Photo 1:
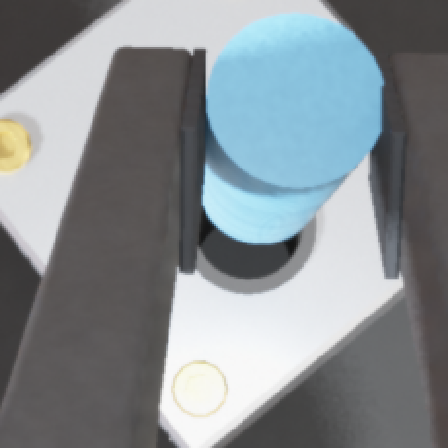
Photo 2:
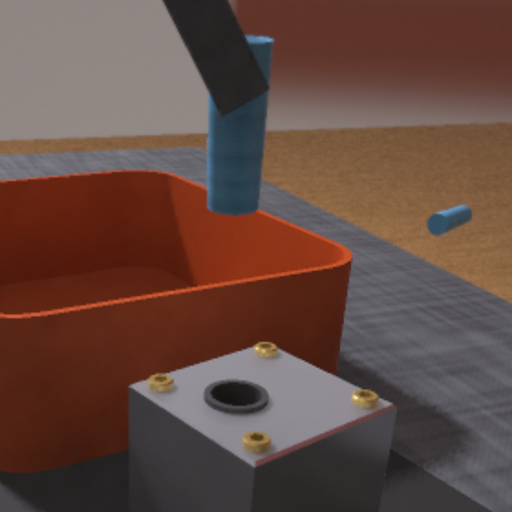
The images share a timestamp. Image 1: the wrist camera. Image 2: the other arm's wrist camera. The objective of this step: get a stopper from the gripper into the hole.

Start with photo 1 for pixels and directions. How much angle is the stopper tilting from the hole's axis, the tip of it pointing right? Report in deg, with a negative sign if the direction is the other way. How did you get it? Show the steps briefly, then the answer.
Tip at (260, 182)
30 mm back along its center line: (292, 108)
If it were straight, that would be at (271, 101)
The difference has a component of 20.8 px right
At about 14.29 px/mm, that's 20.8 / 14.29 = 1.5 mm
Its rear end leans asin(1.5 / 30) = 3° that way, so its tip points left
So: -3
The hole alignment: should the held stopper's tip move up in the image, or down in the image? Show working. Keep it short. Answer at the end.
Tip at (260, 182), hole at (248, 224)
Gap along the axis ≈ 44.4 mm
Pushed straight in, it lands at (250, 256)
Its miss has a component of 31.7 px down in the image
Scale that way ≈ 8.86 px/mm
Offset = 31.7 / 8.86 = 3.6 mm
So: up
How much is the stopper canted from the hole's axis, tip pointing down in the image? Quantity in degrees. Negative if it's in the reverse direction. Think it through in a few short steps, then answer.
Tip at (260, 182)
30 mm back along its center line: (292, 108)
If it were straight, that would be at (271, 101)
The difference has a component of 6.2 px down in the image
At about 13.91 px/mm, that's 6.2 / 13.91 = 0.4 mm
Its rear end leans asin(0.4 / 30) = 1° that way, so its tip points up in the image
So: -1
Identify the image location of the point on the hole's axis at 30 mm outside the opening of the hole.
(254, 173)
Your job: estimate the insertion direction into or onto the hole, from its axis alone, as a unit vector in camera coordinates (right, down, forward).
[0.00, 0.23, 0.97]
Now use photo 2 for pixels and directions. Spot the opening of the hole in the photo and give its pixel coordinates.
(236, 393)
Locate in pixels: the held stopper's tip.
(232, 207)
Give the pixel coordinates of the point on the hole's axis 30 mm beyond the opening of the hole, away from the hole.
(245, 272)
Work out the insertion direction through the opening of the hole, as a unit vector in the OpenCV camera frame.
[-0.03, 0.88, 0.47]
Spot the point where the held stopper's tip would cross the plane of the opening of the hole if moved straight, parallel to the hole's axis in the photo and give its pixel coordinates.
(221, 393)
